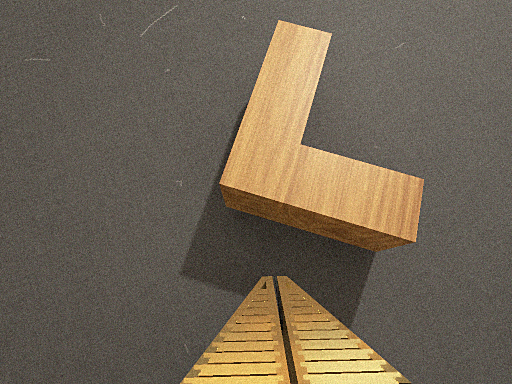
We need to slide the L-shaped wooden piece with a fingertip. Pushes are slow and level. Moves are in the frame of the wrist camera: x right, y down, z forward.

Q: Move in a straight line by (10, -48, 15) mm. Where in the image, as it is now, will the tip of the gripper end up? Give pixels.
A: (294, 165)

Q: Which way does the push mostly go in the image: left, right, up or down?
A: up

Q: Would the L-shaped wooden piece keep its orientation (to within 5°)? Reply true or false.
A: true

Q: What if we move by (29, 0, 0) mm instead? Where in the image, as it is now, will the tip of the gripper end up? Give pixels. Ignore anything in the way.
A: (347, 283)

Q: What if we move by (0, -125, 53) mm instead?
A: (268, 39)

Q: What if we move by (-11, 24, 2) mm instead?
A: (247, 341)

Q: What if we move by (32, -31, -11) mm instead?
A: (365, 208)
